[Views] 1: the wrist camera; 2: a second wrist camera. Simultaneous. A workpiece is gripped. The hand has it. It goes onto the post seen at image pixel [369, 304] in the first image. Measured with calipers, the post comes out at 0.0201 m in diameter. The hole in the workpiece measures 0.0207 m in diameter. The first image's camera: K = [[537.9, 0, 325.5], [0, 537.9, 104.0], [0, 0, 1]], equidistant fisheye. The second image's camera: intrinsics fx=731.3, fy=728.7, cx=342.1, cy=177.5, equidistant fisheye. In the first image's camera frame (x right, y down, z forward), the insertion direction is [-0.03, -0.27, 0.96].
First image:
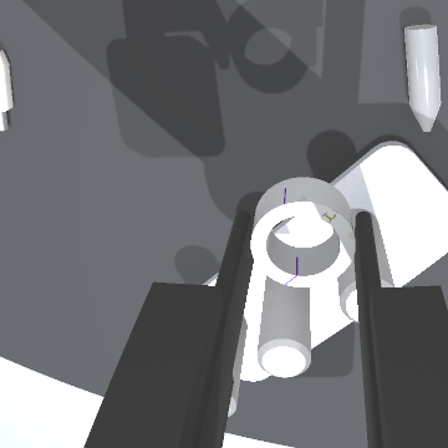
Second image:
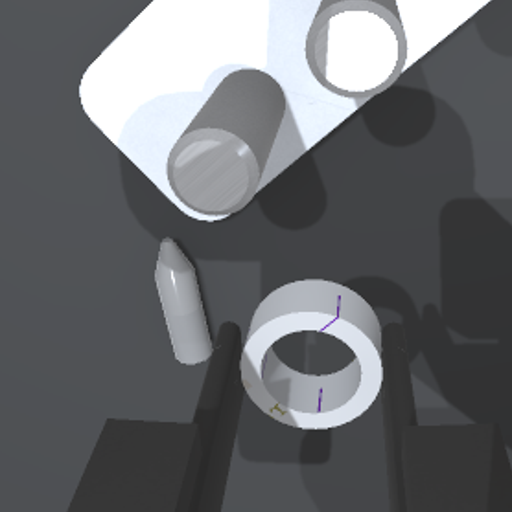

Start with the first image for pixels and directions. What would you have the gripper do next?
Swing the workpiece's tail end 4° closer to the camera, pivoting on its leading end. Shift the workpiece 18 mm right and 38 mm farther from the camera. Then slide it straight on.
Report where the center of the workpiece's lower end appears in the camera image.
(303, 219)
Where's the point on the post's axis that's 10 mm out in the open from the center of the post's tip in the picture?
(372, 322)
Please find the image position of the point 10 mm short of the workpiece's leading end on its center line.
(303, 237)
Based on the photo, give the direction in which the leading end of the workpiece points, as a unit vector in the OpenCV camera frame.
[-0.03, -0.33, 0.94]
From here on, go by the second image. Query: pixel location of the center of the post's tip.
(210, 176)
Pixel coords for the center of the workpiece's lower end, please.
(315, 337)
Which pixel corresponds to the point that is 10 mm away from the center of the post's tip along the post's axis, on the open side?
(200, 195)
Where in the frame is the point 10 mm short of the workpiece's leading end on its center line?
(312, 361)
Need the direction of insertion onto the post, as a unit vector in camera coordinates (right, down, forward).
[0.03, -0.38, 0.93]
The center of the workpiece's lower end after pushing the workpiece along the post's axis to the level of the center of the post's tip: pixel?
(316, 325)
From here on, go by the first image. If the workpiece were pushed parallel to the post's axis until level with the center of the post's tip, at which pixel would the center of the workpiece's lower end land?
(303, 212)
